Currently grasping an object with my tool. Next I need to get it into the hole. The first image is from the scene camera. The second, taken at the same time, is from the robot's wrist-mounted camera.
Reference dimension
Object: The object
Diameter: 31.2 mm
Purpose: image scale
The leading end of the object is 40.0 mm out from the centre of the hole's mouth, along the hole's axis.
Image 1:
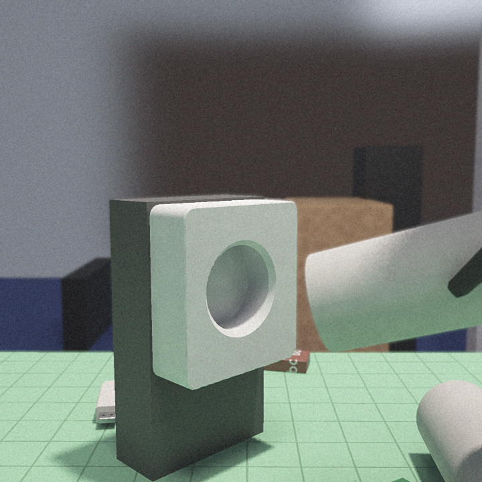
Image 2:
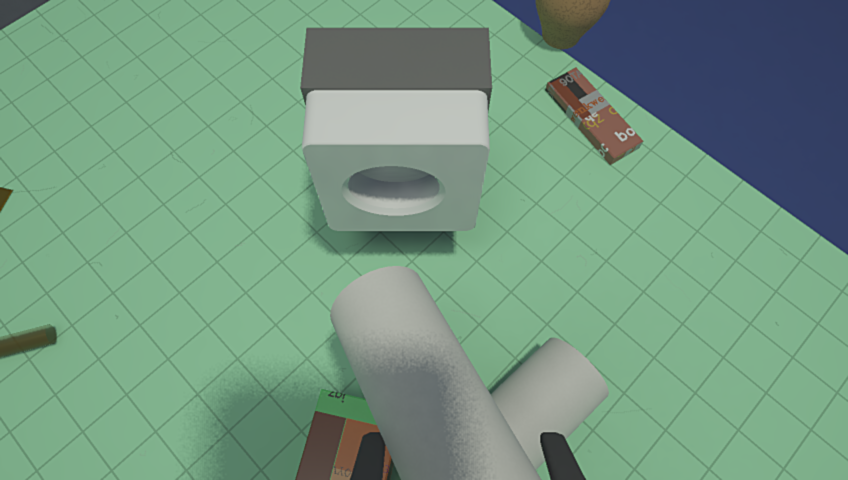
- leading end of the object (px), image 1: [322, 302]
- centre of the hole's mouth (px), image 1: [242, 288]
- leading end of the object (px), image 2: [377, 301]
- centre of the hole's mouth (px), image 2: [393, 192]
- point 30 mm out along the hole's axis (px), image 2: [391, 273]
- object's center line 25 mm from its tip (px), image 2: [409, 364]
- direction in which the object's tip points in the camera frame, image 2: [-0.43, -0.67, 0.61]
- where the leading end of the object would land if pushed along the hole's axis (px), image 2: [380, 189]
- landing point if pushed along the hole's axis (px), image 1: [234, 284]
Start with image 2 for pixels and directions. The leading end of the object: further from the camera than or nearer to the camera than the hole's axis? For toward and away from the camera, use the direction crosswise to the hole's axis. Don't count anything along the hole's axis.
nearer
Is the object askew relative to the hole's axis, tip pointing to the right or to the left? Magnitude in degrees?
24 degrees left
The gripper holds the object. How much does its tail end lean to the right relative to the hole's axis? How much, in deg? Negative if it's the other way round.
24
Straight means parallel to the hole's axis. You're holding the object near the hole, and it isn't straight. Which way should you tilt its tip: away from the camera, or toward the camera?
toward
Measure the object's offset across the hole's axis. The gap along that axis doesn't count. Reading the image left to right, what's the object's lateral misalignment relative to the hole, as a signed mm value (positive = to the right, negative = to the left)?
-4 mm
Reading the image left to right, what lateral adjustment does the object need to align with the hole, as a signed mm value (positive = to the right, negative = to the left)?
+4 mm
